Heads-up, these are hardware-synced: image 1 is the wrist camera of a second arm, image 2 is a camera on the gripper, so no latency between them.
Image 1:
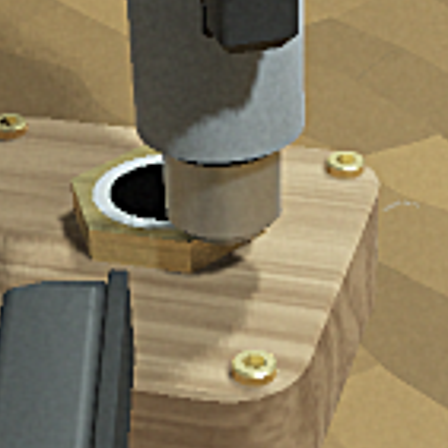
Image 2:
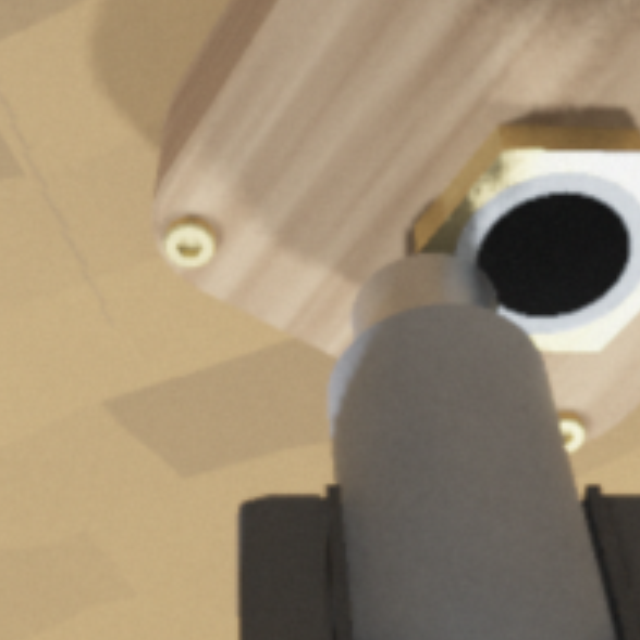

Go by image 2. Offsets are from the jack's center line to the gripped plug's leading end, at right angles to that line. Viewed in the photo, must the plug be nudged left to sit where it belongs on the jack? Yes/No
No

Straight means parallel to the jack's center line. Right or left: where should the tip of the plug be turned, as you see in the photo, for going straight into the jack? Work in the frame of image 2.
right

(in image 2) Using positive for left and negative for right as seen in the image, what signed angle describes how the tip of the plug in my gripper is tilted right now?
2°

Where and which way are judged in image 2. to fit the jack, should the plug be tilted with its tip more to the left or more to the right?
right

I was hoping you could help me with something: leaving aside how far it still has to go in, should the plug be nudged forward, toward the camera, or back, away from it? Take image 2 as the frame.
forward

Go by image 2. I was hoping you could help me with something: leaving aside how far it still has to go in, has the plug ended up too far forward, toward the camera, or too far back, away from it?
back

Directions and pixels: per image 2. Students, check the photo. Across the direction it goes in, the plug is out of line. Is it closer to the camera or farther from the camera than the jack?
Farther
